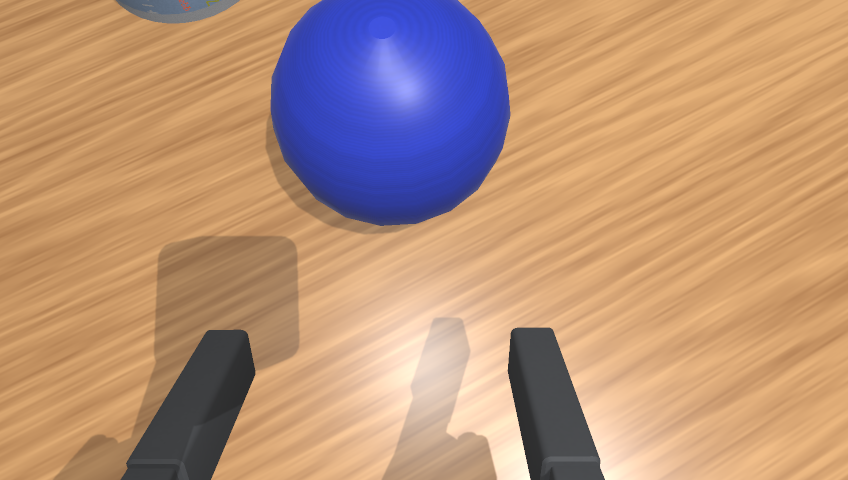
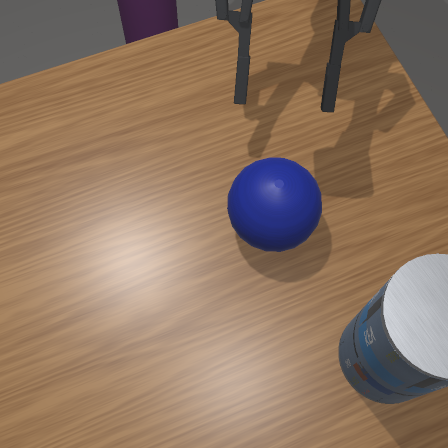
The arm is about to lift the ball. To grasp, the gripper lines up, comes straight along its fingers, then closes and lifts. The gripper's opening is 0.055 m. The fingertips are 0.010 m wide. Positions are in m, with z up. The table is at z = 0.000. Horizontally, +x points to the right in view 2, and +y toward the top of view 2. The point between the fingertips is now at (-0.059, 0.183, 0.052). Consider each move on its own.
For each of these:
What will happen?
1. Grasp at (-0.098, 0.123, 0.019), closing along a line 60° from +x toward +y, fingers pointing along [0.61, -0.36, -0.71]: It slips out as the fingers close.
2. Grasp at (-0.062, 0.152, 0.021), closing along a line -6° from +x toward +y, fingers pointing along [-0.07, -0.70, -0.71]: The fingers miss it, and close on air.
